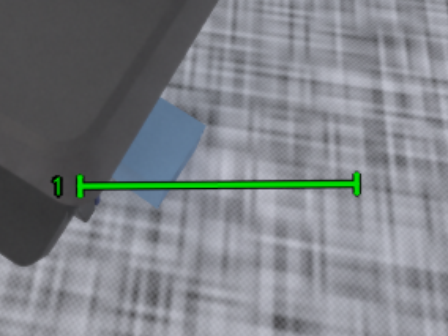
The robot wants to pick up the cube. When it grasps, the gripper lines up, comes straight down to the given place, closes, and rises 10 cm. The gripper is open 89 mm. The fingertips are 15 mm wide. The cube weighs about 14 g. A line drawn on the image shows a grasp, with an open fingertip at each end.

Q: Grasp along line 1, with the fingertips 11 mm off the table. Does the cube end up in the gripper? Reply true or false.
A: false
